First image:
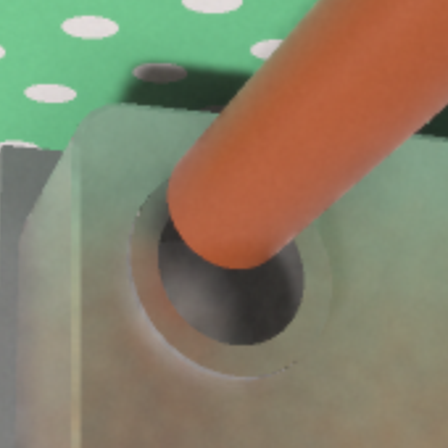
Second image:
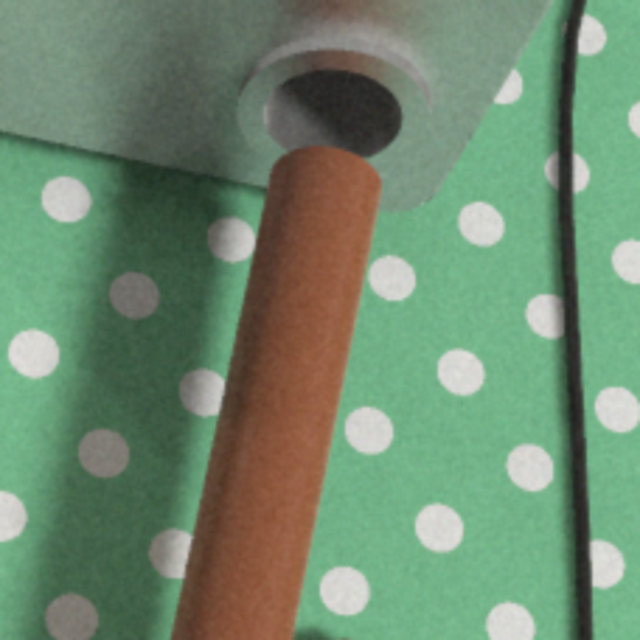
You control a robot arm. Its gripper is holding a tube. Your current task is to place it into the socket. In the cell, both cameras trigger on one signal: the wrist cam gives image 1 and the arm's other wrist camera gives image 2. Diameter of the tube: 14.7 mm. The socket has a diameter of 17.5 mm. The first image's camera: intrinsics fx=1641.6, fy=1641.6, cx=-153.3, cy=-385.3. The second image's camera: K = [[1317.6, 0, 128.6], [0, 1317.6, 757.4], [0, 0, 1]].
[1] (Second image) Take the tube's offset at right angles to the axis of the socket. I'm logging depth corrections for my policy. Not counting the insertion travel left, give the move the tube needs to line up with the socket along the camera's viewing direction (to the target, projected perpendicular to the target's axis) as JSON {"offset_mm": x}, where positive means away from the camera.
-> {"offset_mm": -6}
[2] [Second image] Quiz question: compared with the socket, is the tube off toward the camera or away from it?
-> Away from it
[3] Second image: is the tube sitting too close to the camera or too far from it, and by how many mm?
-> too far from the camera, 6 mm
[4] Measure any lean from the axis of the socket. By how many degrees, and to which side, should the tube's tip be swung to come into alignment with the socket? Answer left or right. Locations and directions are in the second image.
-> 4 degrees, left
